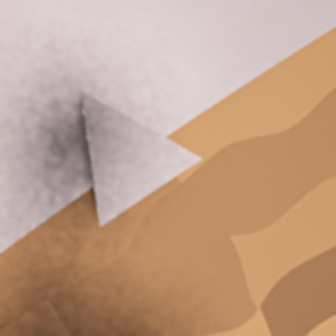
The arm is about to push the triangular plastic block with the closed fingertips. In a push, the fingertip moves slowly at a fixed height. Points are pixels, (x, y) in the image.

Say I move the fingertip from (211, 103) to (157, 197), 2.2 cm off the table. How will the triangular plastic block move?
It slides, and turns clockwise by about 55° (seen from above).
